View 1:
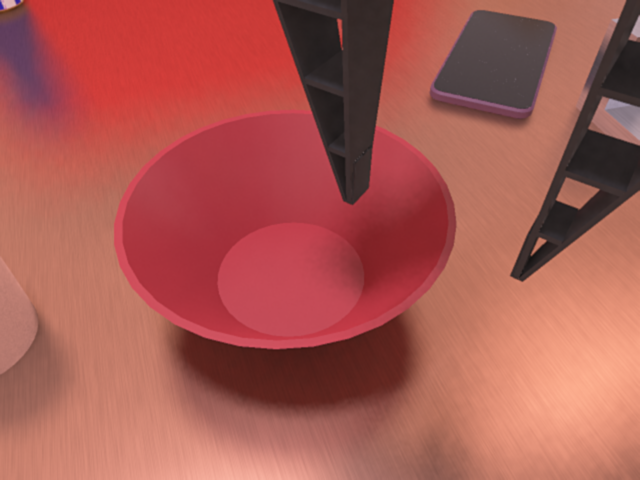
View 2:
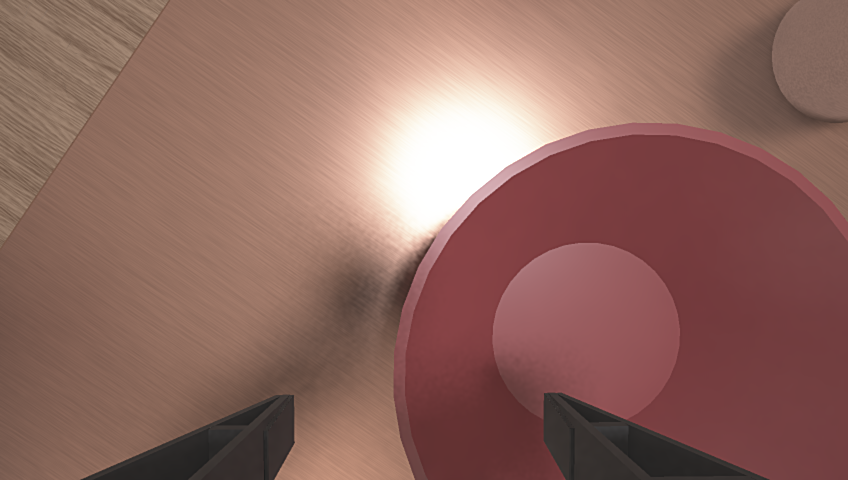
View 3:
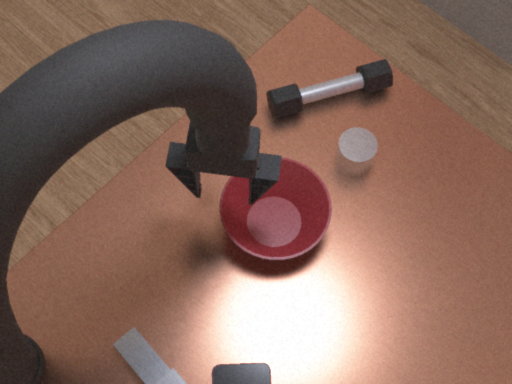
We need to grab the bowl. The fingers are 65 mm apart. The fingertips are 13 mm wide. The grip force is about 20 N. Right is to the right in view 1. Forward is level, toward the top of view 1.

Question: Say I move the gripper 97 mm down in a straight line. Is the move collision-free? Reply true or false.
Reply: false
